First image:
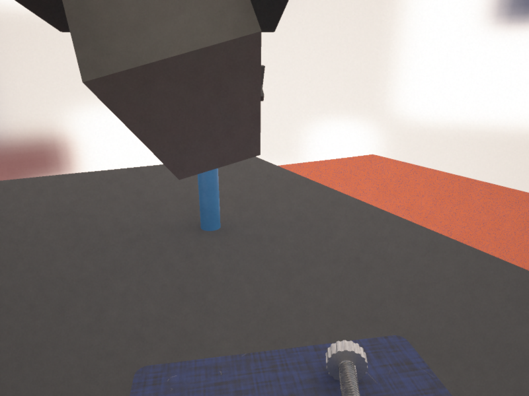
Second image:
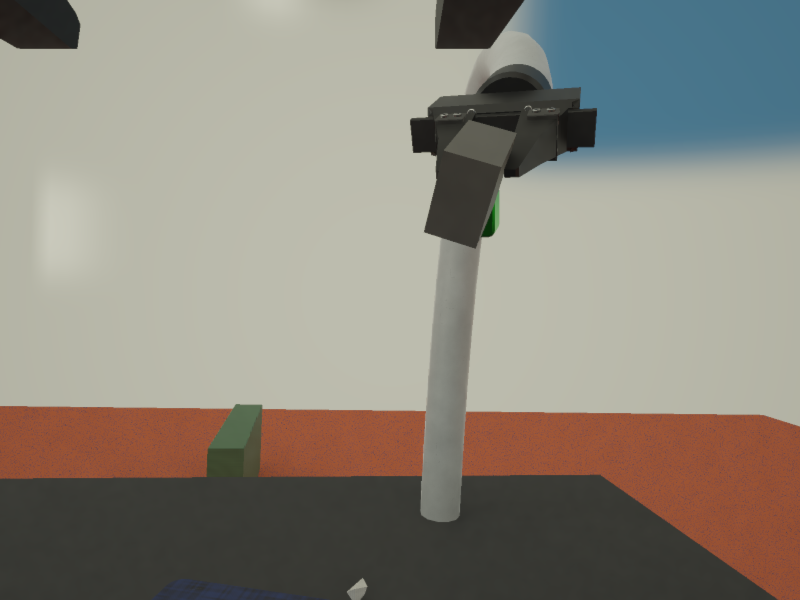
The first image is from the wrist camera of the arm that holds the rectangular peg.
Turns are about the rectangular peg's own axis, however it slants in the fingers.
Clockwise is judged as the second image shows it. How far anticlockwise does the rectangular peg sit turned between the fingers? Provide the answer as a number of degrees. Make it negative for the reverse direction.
-18
